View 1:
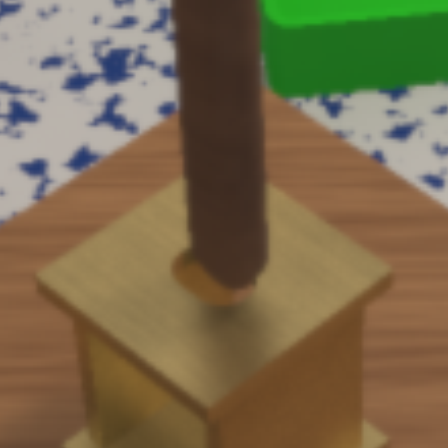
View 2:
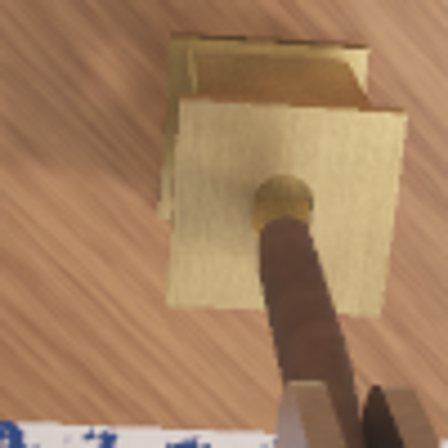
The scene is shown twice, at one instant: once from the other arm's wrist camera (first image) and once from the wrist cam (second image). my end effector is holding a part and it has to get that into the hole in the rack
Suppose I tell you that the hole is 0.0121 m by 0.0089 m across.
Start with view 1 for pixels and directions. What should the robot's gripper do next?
Move the part 2.1 mm to the left and 2.6 mm away from the viewer. Then slide it straight in.

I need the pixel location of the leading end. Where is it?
(230, 273)

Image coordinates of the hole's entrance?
(214, 273)

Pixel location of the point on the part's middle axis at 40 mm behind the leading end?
(216, 31)

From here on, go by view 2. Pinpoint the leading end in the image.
(281, 240)

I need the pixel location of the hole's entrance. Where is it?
(282, 212)

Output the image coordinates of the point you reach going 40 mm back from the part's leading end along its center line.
(314, 366)

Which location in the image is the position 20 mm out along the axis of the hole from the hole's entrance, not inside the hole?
(297, 267)

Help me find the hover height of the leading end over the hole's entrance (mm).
2.6 mm

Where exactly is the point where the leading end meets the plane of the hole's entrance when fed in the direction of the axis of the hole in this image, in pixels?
(279, 233)

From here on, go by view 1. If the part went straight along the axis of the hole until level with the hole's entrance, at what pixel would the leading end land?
(231, 287)
